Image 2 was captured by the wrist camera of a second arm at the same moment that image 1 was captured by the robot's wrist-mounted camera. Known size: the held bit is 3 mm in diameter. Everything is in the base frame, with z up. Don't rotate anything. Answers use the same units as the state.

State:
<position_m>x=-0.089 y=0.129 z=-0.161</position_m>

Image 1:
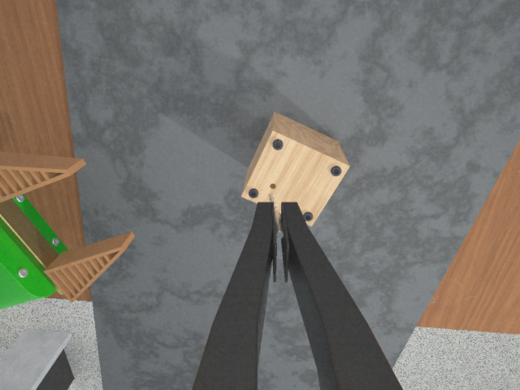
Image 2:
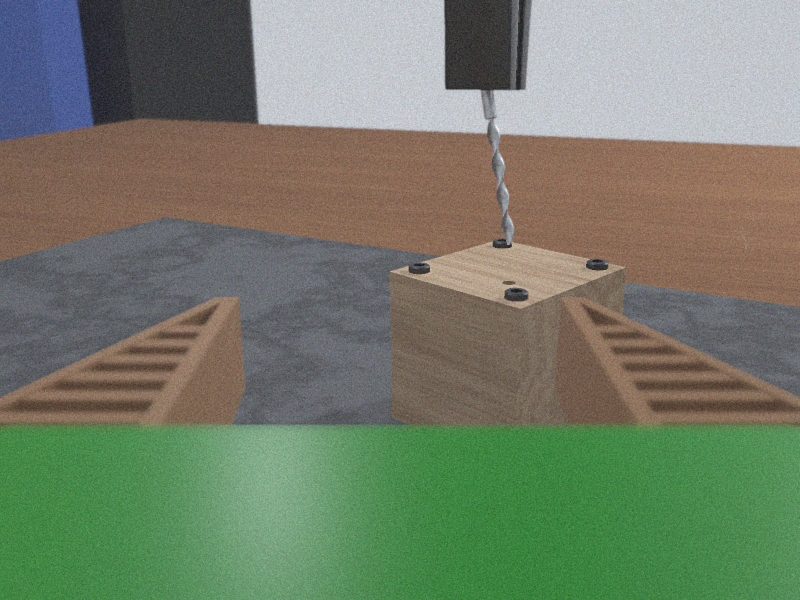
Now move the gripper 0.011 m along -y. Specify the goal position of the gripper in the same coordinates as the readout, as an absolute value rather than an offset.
x=-0.089 y=0.118 z=-0.161
